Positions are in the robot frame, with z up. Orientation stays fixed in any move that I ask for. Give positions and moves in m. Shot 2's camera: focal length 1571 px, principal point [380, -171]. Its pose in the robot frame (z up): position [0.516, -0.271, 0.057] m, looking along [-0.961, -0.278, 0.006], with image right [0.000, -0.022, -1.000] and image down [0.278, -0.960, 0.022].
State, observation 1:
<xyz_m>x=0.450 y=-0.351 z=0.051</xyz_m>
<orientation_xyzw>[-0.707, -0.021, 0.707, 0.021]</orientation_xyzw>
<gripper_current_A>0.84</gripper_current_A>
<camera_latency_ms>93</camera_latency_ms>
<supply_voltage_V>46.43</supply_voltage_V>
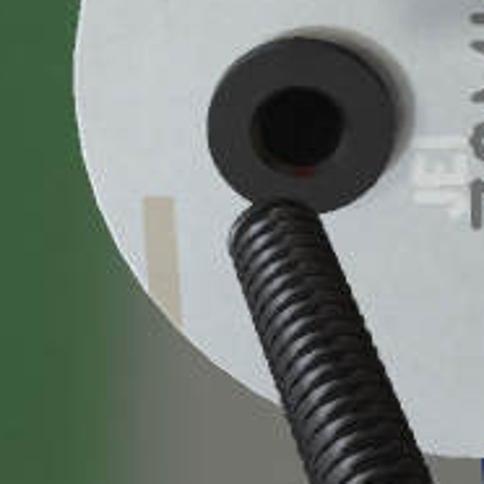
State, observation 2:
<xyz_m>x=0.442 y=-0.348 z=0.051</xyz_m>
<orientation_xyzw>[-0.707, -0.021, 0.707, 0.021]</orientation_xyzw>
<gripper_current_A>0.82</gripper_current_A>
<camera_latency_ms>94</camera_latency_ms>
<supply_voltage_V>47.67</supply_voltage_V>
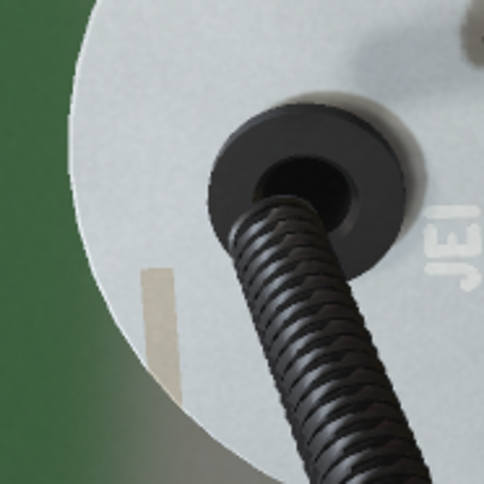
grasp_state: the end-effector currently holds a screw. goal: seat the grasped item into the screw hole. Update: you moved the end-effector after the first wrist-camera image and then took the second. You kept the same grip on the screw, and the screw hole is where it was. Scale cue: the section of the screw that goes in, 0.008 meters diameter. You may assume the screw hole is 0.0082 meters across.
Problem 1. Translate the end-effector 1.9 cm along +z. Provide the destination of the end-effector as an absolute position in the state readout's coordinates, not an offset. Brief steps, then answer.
Now at x=0.442 y=-0.348 z=0.051
Move by x=0.000 y=0.000 z=0.019
x: 0.442 + 0.000 = 0.442
y: -0.348 + 0.000 = -0.348
z: 0.051 + 0.019 = 0.070
Final answer: x=0.442 y=-0.348 z=0.070
